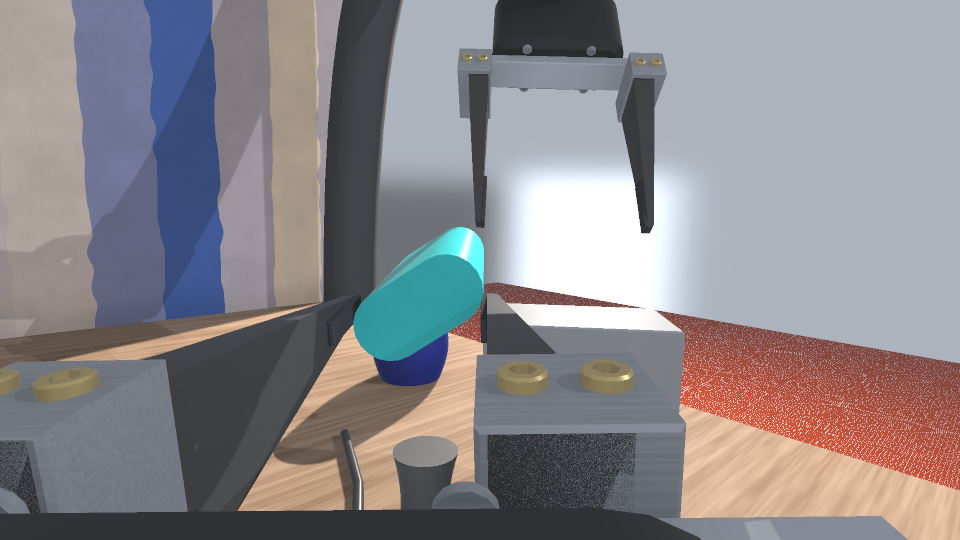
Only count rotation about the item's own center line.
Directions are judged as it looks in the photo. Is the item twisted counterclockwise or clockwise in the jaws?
Counterclockwise
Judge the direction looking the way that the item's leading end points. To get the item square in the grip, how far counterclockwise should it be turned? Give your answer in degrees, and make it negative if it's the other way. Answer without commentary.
-32
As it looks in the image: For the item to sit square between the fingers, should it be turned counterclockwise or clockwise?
Clockwise
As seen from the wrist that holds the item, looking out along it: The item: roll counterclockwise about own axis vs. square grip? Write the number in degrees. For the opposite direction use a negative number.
32
